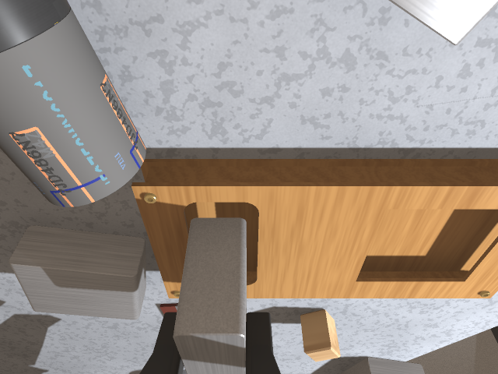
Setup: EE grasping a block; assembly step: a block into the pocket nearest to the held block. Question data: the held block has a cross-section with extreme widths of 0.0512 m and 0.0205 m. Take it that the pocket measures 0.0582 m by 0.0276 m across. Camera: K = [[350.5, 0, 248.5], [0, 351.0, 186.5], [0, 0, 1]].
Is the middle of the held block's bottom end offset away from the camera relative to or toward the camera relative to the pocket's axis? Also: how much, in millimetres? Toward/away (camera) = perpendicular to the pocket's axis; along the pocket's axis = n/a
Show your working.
Leading end at (221, 256), pocket at (224, 249)
Gap along the axis ≈ 1.5 mm
Pushed straight in, it lands at (222, 253)
Its miss has a component of 4.2 px away from the camera
Scale that way ≈ 1.38 px/mm
Offset = 4.2 / 1.38 = 3.0 mm
Answer: away, 3.0 mm
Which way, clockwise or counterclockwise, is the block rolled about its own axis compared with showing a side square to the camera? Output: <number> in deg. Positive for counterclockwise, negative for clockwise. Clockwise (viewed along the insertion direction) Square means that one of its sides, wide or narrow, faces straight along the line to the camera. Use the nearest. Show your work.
Across its leading end, its midline runs from (197, 256) to (246, 256)
Square to the camera, that would run from (197, 255) to (246, 258)
So it's rolled about 5° counterclockwise
Answer: 5
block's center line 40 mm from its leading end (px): (215, 357)
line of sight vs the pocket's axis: 55 degrees
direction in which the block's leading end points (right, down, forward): [0.00, -0.71, 0.71]
